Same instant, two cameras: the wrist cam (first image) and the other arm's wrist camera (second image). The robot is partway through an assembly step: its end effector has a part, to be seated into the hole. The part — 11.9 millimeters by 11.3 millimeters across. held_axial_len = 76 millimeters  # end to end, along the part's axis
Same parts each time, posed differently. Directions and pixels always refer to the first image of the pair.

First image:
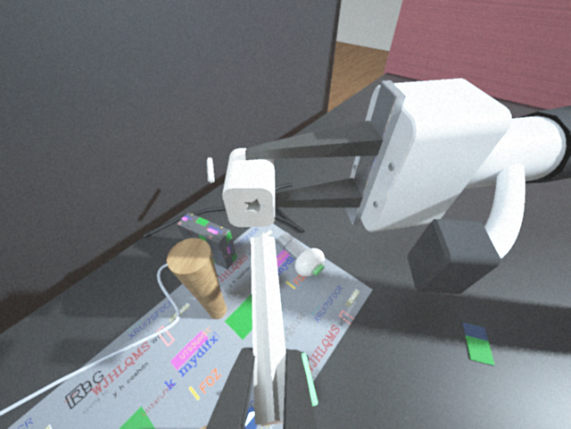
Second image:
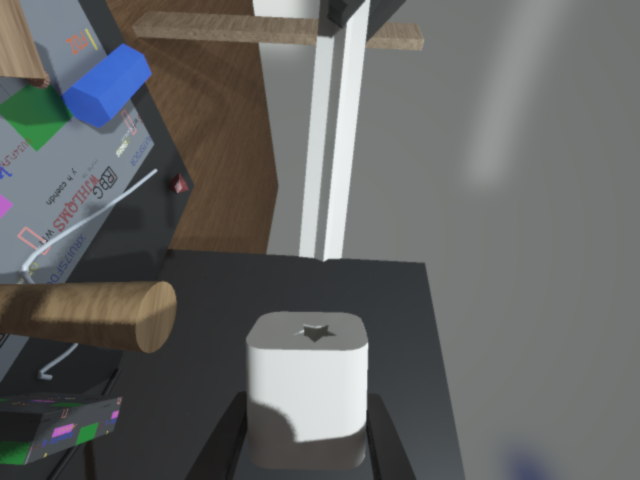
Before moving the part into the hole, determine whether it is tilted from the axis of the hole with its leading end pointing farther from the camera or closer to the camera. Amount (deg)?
6 degrees farther
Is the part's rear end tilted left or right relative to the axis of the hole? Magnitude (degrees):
4 degrees right
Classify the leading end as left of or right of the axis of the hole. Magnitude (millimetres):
5.7 mm right

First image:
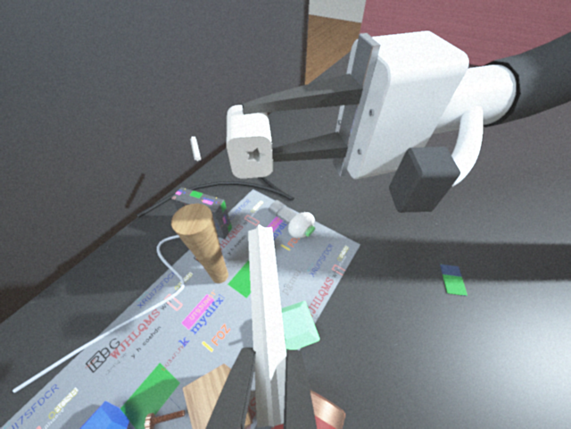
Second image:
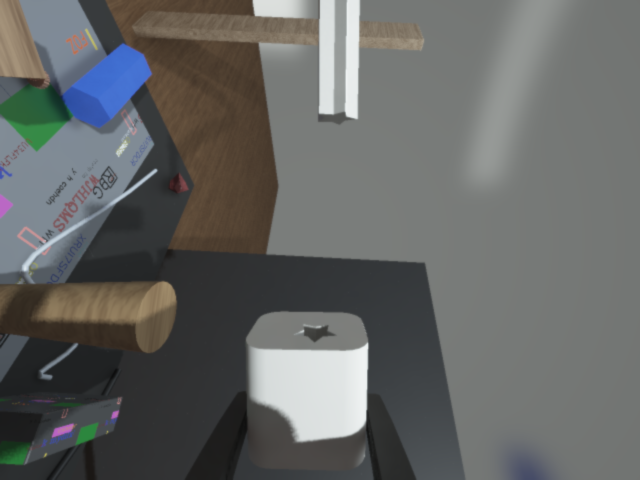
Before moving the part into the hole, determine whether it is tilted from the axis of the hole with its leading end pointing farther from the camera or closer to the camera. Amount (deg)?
0 degrees
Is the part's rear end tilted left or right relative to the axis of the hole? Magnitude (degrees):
0 degrees
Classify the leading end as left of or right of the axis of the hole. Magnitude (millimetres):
0.3 mm left

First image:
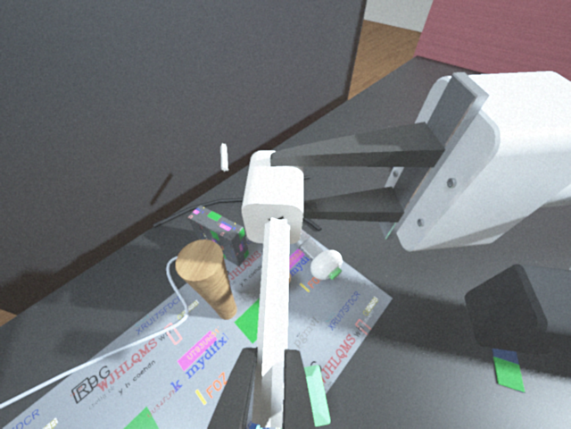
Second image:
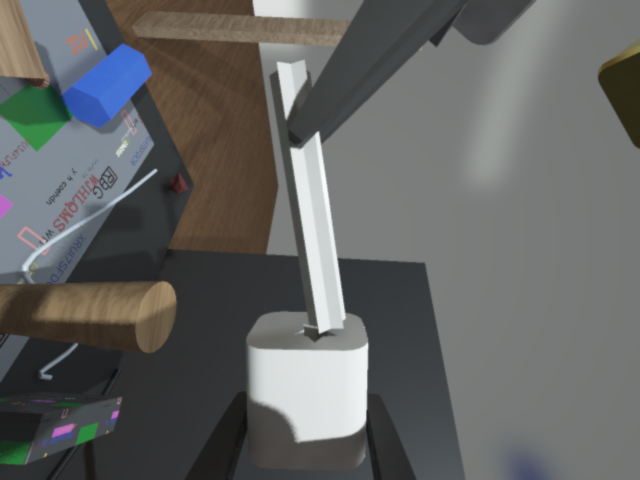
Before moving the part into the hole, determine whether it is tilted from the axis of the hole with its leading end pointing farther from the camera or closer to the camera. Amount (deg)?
9 degrees closer
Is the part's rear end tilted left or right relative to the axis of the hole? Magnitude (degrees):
2 degrees right
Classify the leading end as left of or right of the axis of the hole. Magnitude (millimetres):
0.4 mm left

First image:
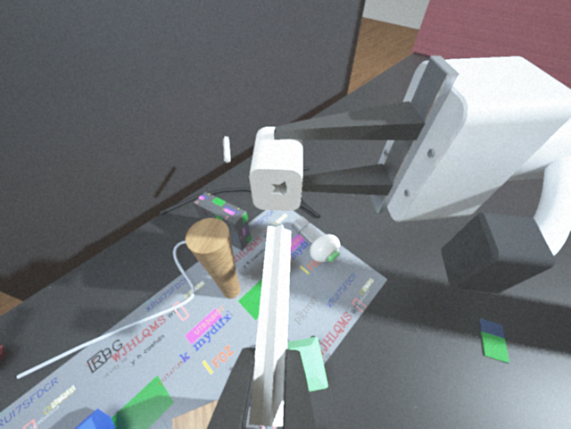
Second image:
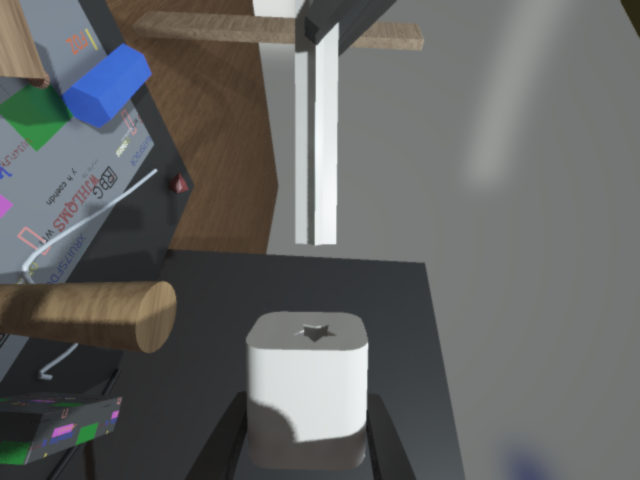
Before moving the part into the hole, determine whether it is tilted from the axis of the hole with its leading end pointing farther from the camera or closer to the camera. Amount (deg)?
0 degrees
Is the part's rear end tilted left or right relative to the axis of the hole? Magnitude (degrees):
0 degrees
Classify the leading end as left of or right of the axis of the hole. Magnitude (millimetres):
0.0 mm

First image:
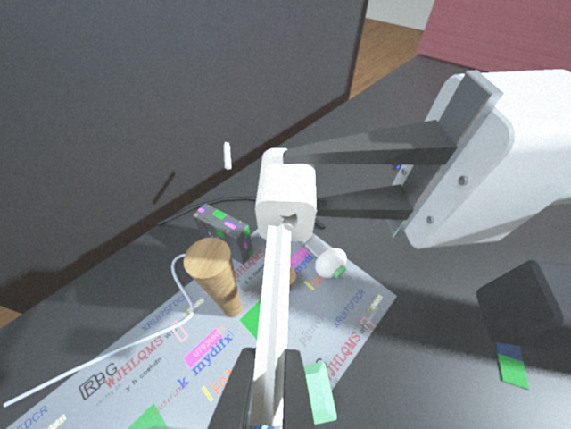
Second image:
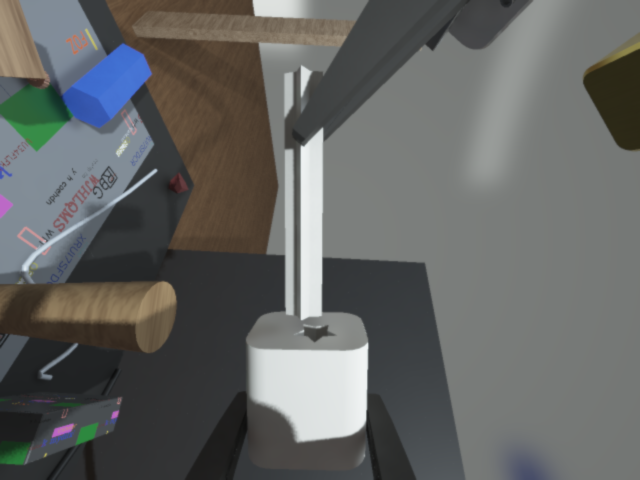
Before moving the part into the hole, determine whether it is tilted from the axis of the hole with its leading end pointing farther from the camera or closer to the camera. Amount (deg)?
0 degrees
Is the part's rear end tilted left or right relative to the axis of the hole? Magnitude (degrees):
0 degrees
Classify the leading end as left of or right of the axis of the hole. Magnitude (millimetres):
6.3 mm left
